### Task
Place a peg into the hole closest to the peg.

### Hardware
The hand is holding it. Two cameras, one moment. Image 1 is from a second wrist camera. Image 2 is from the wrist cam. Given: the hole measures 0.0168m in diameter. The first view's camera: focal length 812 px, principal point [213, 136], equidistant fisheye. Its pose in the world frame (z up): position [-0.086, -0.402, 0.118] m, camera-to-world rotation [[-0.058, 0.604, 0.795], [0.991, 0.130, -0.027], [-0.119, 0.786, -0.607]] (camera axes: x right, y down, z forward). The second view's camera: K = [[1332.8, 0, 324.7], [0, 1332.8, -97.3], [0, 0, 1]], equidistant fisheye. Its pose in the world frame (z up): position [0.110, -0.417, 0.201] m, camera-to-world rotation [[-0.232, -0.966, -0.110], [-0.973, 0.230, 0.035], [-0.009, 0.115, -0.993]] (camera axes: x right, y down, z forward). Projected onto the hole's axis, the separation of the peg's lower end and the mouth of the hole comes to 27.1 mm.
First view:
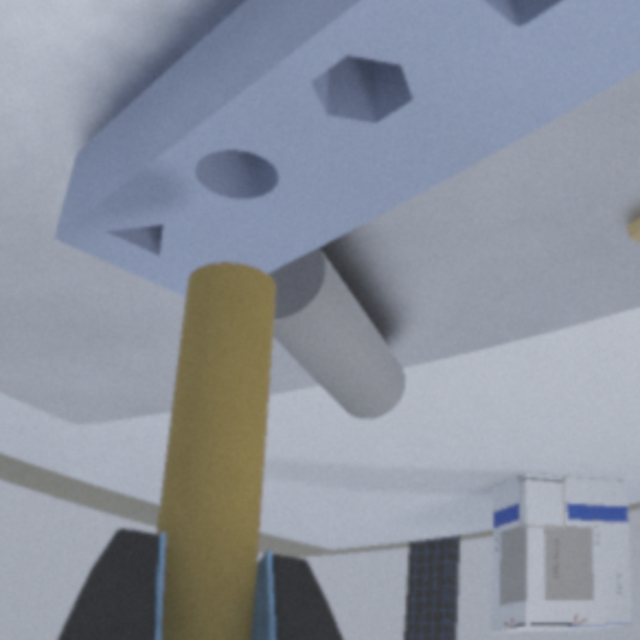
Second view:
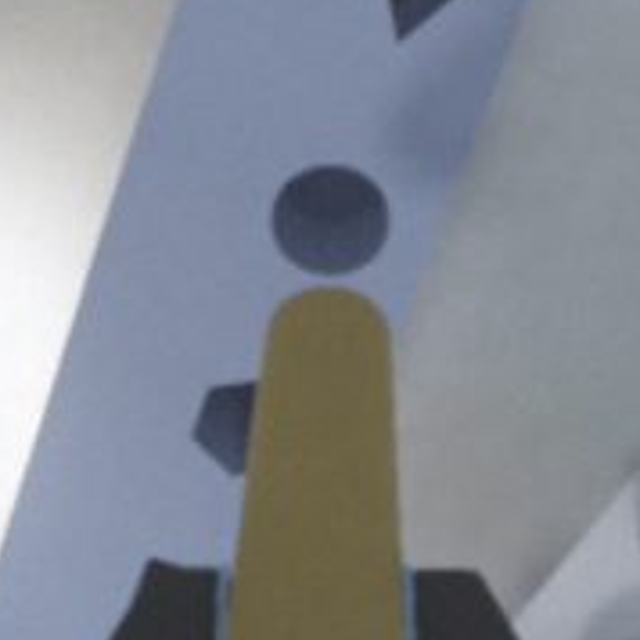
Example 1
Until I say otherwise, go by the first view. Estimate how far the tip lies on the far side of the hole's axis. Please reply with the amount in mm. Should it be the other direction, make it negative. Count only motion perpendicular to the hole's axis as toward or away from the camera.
-5.5
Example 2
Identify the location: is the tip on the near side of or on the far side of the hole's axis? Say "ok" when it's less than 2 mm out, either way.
Near side
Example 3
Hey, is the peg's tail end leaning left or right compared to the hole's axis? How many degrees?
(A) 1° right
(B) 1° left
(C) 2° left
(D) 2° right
D
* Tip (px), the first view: [231, 285]
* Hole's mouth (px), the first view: [236, 175]
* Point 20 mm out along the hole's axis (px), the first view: [225, 263]
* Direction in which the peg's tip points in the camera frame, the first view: [0.09, -0.76, 0.64]
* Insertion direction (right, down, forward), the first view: [0.12, -0.79, 0.61]
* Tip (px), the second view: [328, 341]
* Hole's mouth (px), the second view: [330, 221]
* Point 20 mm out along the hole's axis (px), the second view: [329, 276]
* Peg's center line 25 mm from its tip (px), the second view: [323, 452]
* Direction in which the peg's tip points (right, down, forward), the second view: [0.02, -0.17, 0.99]
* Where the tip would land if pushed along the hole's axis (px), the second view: [329, 259]
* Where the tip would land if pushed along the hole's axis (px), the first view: [246, 160]
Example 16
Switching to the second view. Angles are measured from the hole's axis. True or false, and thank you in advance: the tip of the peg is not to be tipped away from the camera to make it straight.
False
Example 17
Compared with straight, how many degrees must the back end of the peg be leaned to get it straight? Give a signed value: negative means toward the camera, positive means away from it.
-3°
